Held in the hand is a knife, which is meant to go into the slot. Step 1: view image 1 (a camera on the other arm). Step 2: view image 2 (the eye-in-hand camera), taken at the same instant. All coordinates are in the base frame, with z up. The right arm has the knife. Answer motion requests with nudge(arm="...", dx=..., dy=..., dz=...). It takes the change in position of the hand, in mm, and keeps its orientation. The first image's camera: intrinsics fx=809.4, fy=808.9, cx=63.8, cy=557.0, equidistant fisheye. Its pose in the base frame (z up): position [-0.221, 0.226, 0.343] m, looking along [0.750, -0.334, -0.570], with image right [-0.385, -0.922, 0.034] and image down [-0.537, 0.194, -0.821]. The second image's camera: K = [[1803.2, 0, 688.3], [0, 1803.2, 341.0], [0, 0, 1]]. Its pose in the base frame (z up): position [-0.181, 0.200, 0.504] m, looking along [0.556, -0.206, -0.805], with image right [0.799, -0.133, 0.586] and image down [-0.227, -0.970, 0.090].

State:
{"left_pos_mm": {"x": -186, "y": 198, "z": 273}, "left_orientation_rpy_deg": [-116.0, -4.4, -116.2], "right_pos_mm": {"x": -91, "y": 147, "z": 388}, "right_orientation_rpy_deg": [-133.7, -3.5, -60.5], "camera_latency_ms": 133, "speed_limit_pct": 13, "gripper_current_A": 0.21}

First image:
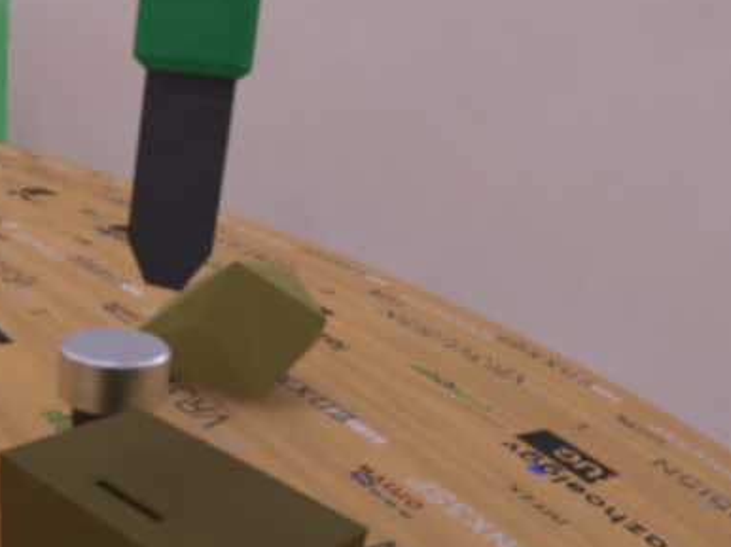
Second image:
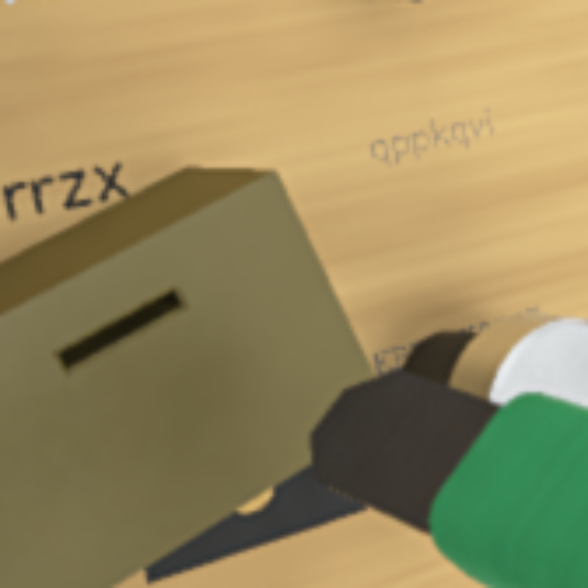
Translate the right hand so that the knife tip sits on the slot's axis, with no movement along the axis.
nudge(arm="right", dx=-11, dy=10, dz=0)
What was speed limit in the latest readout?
13%
